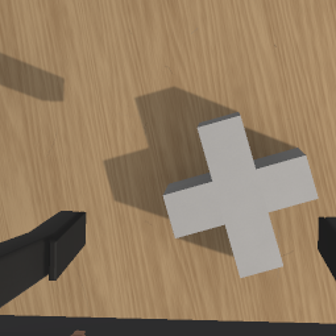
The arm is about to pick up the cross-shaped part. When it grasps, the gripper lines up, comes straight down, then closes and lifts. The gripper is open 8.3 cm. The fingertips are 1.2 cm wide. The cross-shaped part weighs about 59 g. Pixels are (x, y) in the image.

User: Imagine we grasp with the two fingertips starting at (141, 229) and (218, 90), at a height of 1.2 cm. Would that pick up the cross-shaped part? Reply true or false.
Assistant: false
